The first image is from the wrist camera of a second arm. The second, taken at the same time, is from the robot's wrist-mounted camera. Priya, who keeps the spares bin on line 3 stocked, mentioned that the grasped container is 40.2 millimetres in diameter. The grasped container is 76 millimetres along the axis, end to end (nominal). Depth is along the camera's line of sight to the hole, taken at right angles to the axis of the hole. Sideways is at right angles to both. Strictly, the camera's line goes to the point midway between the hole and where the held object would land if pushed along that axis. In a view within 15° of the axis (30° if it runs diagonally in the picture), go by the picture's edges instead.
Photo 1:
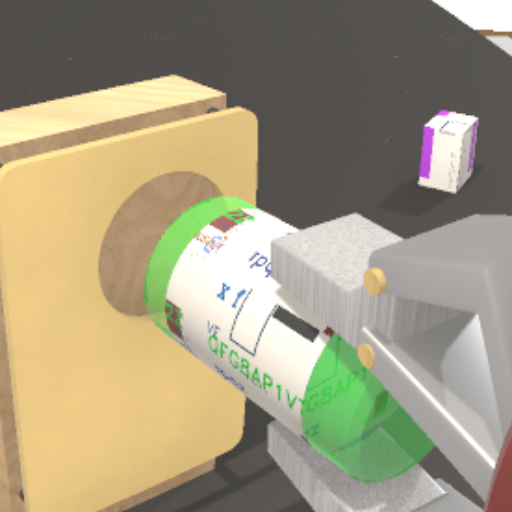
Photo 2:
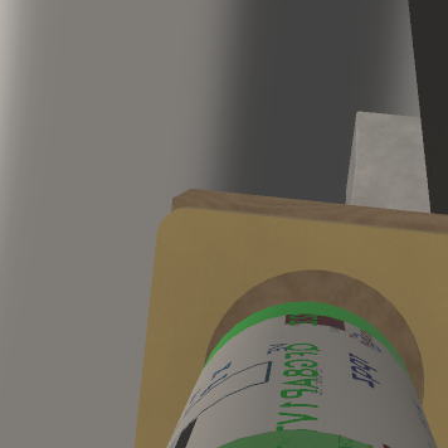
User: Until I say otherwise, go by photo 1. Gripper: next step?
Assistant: It's lined up and straight, so slide it straight in.
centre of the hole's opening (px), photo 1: (167, 248)
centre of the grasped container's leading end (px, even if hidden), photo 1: (203, 266)
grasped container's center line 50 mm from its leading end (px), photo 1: (335, 350)
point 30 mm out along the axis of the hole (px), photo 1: (234, 291)
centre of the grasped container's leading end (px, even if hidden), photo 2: (305, 410)
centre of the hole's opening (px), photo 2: (313, 381)
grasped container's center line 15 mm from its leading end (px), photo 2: (304, 444)
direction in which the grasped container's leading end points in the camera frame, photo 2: [0.04, 0.05, 1.00]
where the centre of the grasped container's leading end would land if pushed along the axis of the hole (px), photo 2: (306, 380)
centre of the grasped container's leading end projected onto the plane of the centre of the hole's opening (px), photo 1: (167, 243)

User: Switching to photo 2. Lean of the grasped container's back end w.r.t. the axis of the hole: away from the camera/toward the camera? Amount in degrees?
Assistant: 0°
